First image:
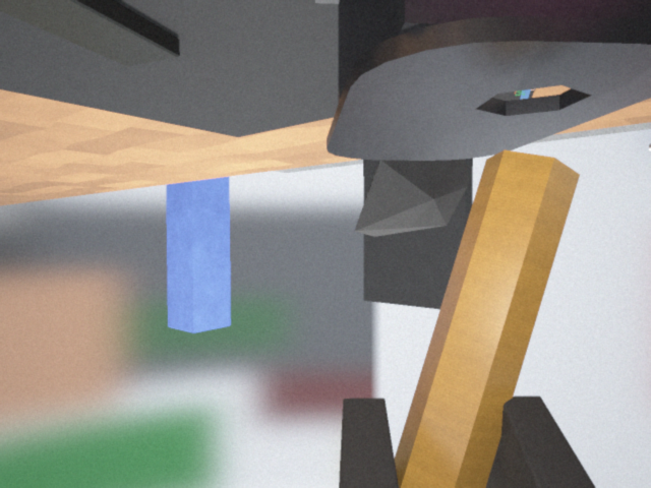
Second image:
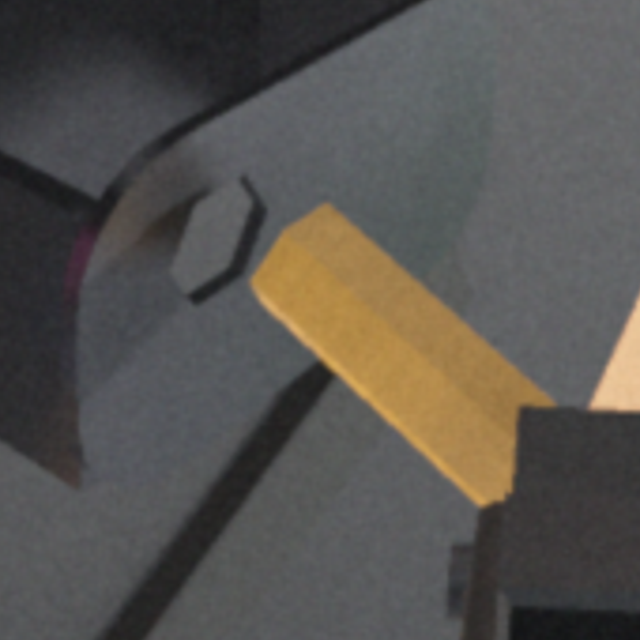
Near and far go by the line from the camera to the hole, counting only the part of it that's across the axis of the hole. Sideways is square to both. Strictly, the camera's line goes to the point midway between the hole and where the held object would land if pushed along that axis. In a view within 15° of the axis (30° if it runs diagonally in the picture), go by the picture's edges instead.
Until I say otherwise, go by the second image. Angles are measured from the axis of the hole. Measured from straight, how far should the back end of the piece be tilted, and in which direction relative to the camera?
11°, toward the camera

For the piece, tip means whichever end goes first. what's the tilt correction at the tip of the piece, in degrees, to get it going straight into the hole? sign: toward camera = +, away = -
-11°

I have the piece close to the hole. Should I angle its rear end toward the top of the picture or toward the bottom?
Top

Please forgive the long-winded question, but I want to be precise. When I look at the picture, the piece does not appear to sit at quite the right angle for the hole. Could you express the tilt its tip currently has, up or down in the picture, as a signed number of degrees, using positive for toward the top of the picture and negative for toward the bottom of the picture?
+14°

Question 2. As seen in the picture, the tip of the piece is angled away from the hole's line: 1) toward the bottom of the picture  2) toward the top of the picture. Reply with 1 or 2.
2

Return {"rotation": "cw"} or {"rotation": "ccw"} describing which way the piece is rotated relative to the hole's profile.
{"rotation": "ccw"}

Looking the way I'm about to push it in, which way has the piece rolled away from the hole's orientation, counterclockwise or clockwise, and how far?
Counterclockwise, 2°.

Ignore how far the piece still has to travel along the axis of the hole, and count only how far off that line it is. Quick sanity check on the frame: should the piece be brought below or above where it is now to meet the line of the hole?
Below

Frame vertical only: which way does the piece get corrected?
Toward the bottom
